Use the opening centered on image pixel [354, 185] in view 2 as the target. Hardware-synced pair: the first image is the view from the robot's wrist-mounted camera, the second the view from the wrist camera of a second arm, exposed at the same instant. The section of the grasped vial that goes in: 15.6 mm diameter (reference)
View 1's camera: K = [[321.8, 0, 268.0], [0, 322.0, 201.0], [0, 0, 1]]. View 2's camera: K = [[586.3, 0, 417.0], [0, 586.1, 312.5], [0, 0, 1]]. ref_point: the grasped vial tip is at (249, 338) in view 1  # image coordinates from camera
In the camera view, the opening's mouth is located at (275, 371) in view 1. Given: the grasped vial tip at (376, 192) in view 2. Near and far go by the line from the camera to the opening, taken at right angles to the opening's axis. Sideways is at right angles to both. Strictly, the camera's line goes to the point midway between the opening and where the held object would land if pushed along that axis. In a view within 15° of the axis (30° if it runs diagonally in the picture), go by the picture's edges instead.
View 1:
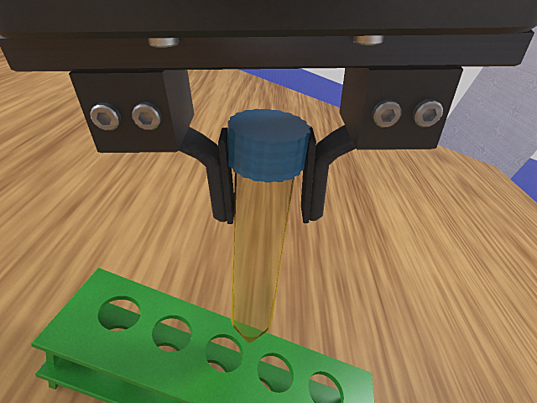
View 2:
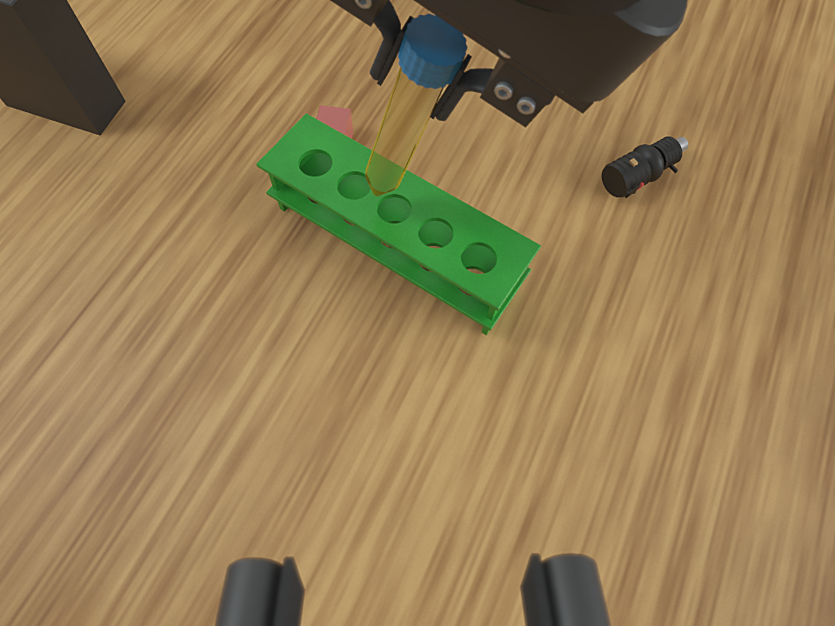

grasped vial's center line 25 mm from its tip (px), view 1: (253, 299)
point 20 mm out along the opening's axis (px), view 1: (293, 346)
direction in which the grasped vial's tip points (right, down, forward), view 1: [-0.08, 0.80, 0.59]
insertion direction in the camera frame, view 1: [-0.33, 0.77, 0.55]
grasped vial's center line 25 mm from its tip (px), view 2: (388, 161)
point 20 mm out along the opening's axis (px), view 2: (350, 157)
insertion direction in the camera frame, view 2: [-0.02, 0.41, 0.91]
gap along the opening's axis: 10 mm
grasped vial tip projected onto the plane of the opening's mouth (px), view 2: (377, 205)
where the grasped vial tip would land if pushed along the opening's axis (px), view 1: (242, 351)
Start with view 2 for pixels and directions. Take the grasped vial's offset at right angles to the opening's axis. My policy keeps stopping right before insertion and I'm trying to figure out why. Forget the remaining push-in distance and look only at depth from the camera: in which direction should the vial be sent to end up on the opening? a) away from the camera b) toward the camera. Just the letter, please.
a
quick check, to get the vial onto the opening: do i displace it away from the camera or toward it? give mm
away from the camera, 13 mm
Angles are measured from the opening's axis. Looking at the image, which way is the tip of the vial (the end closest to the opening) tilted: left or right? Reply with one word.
left
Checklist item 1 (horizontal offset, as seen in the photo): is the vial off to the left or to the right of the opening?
Right
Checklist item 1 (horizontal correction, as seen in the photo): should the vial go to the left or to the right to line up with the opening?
Left
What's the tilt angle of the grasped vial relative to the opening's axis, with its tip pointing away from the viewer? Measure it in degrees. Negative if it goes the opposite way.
7
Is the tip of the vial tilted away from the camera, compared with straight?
Yes
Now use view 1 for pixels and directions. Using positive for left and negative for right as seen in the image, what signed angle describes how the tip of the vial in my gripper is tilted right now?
-12°
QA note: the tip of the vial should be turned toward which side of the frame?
Left
